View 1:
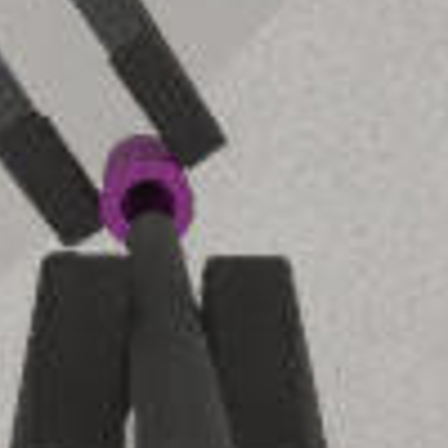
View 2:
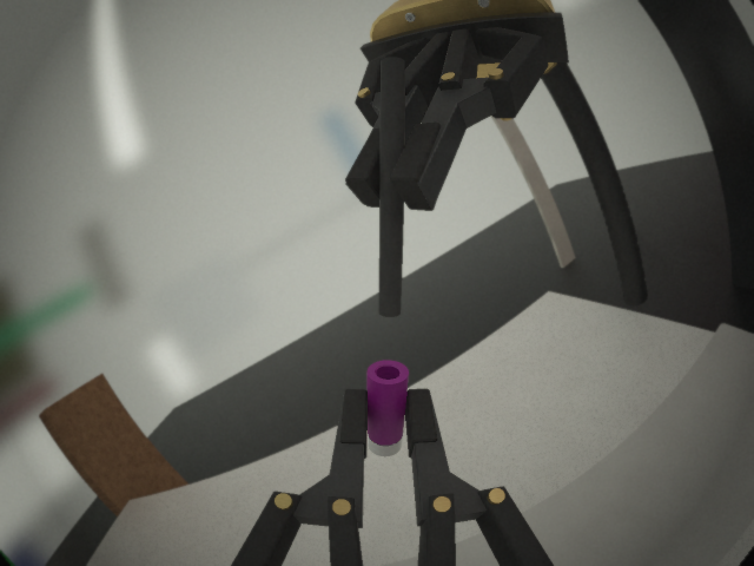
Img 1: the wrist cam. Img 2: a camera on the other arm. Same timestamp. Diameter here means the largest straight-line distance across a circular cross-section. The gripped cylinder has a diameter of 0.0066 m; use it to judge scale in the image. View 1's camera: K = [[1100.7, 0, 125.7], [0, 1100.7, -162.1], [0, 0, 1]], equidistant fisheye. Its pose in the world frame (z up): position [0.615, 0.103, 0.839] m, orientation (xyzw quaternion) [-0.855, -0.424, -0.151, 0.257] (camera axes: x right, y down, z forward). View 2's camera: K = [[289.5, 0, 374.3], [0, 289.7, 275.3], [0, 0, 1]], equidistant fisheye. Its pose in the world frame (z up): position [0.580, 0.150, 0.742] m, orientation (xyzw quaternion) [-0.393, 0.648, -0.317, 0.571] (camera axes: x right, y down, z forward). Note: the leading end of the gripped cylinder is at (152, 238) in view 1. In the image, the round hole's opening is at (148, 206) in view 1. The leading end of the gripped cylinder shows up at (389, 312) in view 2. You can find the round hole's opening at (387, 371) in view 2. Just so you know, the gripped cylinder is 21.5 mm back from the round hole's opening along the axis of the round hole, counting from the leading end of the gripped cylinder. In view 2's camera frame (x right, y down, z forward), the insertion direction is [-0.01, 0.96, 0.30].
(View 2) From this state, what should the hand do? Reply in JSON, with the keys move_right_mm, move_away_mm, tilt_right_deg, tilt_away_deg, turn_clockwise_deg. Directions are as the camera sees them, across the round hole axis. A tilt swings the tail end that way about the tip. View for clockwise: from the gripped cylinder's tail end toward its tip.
{"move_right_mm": 0.1, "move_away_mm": 0.1, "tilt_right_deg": 0, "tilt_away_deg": 0, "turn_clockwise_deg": 0}
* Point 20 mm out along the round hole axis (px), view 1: (152, 236)
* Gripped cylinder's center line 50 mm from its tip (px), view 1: (171, 370)
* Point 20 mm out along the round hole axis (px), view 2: (389, 317)
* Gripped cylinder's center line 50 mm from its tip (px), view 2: (392, 135)
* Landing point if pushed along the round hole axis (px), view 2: (387, 371)
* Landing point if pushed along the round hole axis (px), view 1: (148, 205)
